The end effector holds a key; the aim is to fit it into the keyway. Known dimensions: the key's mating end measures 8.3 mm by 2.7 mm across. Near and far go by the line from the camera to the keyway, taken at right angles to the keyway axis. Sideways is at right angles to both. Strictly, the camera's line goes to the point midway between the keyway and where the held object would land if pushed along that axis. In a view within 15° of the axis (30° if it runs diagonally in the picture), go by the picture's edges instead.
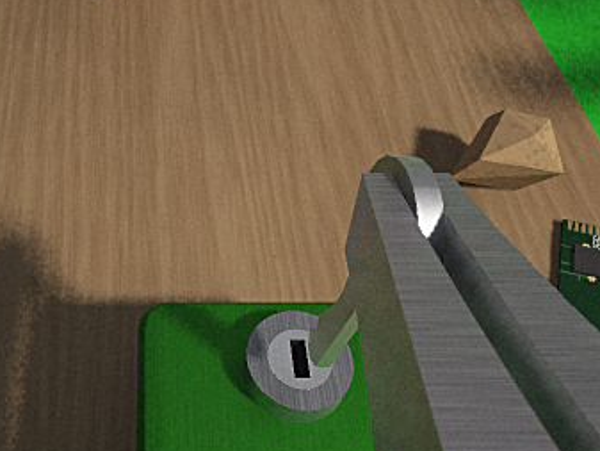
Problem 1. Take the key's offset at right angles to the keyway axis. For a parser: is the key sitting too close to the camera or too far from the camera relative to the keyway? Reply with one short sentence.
It is too close to the camera.
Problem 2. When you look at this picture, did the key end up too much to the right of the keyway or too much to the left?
right
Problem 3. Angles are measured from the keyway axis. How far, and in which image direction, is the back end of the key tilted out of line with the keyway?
4.0° to the right
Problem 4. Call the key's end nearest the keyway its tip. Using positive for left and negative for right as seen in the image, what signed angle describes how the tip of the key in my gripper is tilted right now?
4.0°
